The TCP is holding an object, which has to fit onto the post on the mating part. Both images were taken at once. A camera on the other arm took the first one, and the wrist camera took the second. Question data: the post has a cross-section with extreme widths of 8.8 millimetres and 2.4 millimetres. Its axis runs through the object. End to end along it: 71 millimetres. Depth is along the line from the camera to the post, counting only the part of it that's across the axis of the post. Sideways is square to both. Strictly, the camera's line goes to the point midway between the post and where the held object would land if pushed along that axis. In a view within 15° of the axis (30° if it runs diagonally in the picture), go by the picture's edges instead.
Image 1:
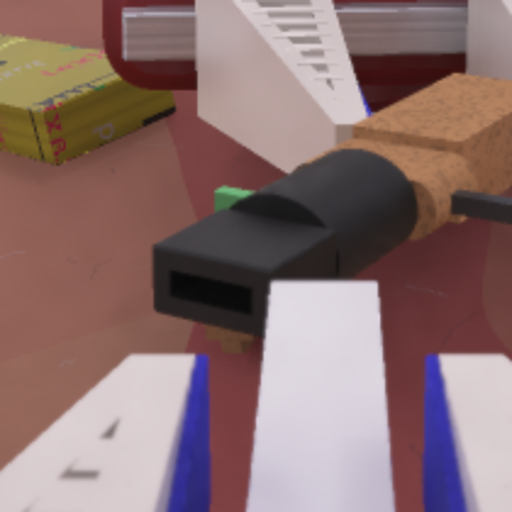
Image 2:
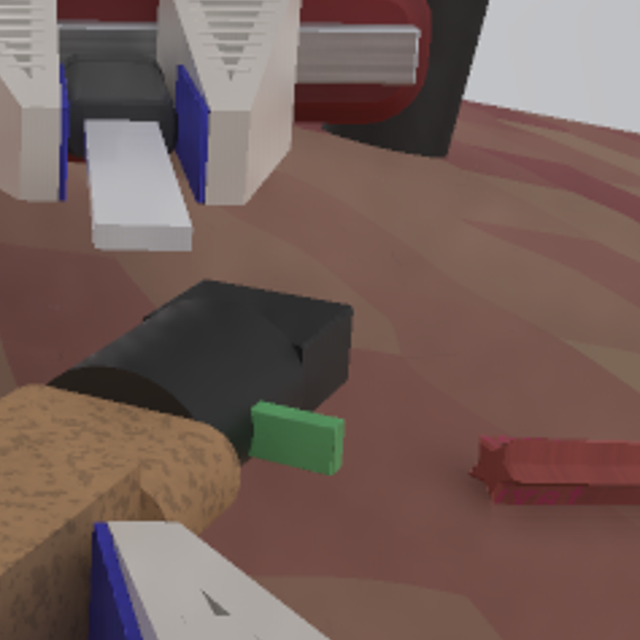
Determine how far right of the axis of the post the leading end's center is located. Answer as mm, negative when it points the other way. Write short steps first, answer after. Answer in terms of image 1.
Leading end at (210, 292), post at (324, 294)
Gap along the axis ≈ 11.3 mm
Pushed straight on, it lands at (199, 345)
Its miss has a component of 118.5 px left
Scale that way ≈ 11.94 px/mm
Offset = 118.5 / 11.94 = 9.9 mm
Answer: -9.9
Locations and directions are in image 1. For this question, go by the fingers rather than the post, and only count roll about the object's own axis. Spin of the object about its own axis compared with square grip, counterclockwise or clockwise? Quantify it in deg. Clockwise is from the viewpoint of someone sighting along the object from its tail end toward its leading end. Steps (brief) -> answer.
Across its leading end, its midline runs from (209, 256) to (210, 327)
Square in the fingers, that would run from (209, 256) to (211, 327)
So it's rolled about 0°
Answer: 0 deg
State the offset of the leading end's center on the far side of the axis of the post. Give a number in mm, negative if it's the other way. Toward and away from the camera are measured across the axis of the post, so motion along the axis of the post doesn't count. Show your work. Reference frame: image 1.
Image 1: leading end at (210, 292), post at (324, 294)
Image 2: leading end at (274, 329), post at (143, 237)
Let g be the gap along the axis, d the offset away from image 1's camera, and s the offset to the right in image 1
s ≈ -9.9 mm
In image 1 it looks 0.0 mm out along the axis: 0.39 g - 0.91 d - 0.1 s = 0.0
In image 2 it looks 9.8 mm out along the axis: 0.27 g + 0.96 d - 0.12 s = 9.8
Solving: g = 11.1 mm, d = 5.8 mm
Answer: 5.8
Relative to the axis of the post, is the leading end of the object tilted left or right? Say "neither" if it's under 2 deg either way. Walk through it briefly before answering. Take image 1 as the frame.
Leading end at (210, 292)
50 mm back along its center line: (436, 154)
If it were straight, that would be at (243, 134)
The difference has a component of 191.7 px right
At about 8.08 px/mm, that's 191.7 / 8.08 = 23.7 mm
Its tail end leans asin(23.7 / 50) = 28° that way, so its leading end points left
Answer: Left
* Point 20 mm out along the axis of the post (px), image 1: (325, 212)
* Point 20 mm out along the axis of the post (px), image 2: (157, 304)
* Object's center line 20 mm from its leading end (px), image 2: (175, 403)
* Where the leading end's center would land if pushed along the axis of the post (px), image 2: (257, 289)
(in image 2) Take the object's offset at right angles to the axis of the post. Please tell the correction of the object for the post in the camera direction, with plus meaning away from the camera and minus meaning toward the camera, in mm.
-7.9 mm
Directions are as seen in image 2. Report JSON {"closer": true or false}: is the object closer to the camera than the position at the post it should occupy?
{"closer": false}
